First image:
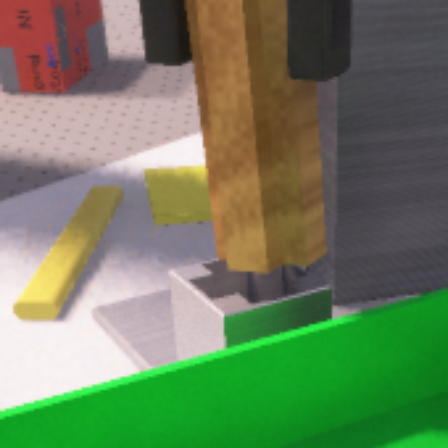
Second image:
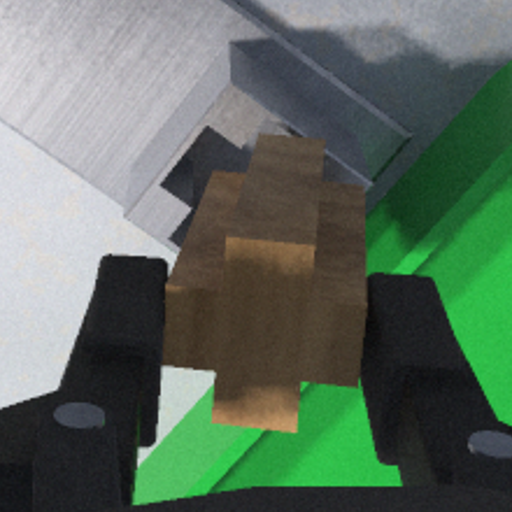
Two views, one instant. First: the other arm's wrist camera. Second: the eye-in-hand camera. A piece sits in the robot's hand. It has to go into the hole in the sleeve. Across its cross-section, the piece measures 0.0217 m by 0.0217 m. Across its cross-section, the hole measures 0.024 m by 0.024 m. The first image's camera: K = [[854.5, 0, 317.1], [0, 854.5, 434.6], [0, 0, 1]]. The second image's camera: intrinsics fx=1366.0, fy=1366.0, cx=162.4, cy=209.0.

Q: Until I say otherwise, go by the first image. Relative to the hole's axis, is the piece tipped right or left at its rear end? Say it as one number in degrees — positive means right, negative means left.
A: -4
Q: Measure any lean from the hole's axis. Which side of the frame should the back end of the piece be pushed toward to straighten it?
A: Right
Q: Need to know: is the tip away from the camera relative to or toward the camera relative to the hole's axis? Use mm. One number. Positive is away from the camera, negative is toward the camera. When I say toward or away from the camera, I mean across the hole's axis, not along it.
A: -1.4
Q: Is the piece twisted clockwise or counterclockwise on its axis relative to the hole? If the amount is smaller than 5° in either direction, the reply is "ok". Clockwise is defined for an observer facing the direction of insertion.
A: Counterclockwise
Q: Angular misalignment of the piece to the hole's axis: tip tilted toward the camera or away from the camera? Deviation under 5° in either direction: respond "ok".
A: Toward
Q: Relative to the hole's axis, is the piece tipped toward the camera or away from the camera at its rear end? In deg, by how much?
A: Away, 7°
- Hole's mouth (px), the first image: [249, 277]
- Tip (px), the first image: [271, 255]
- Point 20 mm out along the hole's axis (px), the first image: [245, 188]
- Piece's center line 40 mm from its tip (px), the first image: [252, 54]
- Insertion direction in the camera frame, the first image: [-0.01, 0.82, 0.57]
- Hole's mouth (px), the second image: [247, 201]
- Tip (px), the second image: [285, 209]
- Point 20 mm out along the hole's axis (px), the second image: [251, 251]
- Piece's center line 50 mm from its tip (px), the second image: [262, 332]
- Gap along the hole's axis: 5.5 mm
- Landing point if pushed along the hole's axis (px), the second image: [283, 196]
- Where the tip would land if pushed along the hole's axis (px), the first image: [272, 279]
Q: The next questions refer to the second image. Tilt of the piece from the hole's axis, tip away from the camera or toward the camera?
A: Away
